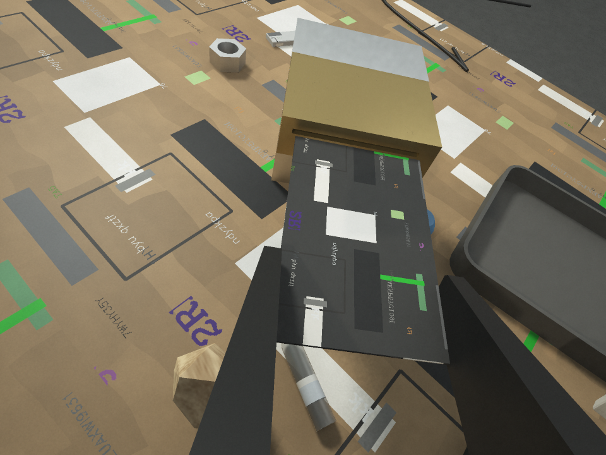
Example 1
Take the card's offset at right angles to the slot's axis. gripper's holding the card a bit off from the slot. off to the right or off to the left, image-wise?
to the right
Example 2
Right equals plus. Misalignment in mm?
1 mm
